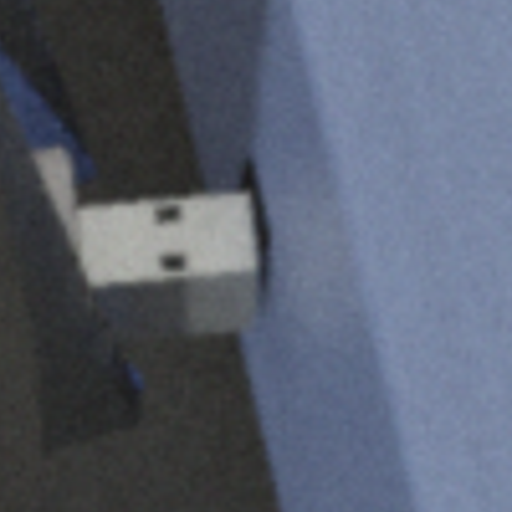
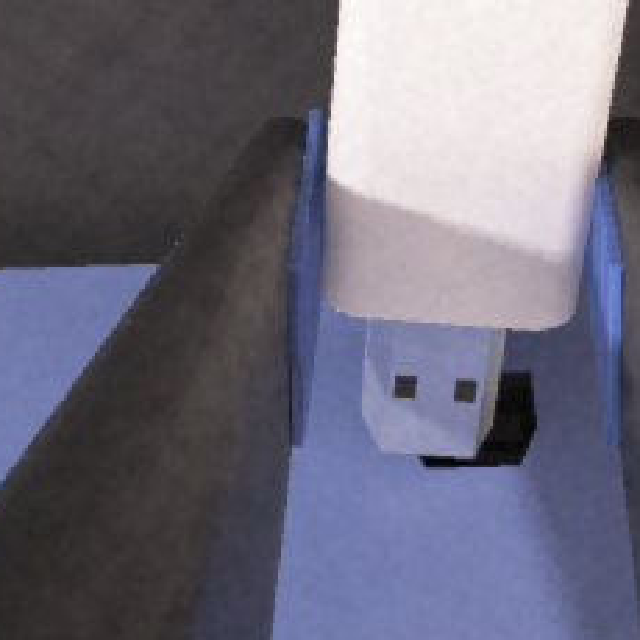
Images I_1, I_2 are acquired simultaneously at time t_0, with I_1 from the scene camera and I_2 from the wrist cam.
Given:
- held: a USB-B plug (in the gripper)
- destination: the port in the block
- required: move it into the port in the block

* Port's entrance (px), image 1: (255, 218)
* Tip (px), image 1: (253, 253)
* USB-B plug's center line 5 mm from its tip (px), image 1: (179, 260)
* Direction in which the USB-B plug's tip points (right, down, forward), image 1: [0.99, -0.09, -0.05]
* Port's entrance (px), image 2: (469, 419)
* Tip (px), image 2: (426, 413)
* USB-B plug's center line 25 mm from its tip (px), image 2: (468, 89)
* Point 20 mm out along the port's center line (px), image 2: (469, 181)
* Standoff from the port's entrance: 0.8 mm
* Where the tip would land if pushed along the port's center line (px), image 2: (426, 422)
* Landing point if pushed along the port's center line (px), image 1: (264, 251)
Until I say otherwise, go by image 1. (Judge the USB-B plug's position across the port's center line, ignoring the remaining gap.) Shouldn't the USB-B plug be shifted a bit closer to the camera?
No
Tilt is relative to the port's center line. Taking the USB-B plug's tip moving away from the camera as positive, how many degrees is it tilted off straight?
-6°
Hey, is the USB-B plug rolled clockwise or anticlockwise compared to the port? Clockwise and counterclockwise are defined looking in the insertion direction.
Clockwise
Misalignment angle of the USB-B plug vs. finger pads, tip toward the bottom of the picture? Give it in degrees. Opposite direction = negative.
6
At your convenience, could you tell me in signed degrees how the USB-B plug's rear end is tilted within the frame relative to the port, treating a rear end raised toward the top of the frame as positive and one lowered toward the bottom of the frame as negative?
+4°
